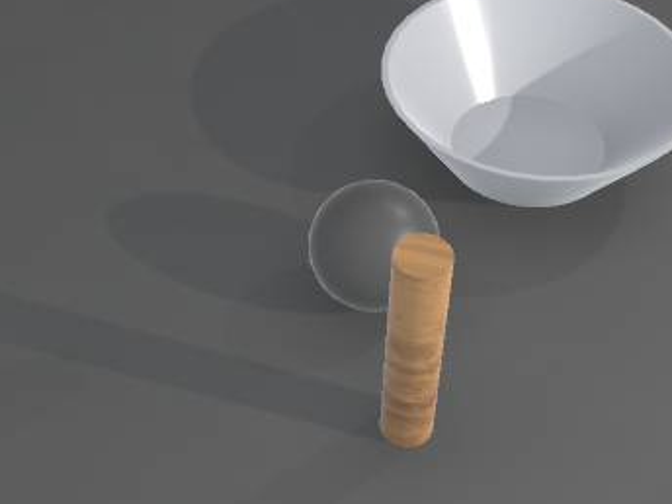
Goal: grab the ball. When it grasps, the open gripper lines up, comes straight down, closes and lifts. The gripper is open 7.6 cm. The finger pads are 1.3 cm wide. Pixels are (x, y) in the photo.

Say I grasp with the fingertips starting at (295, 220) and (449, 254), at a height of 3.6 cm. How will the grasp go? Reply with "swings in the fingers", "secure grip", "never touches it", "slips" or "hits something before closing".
secure grip
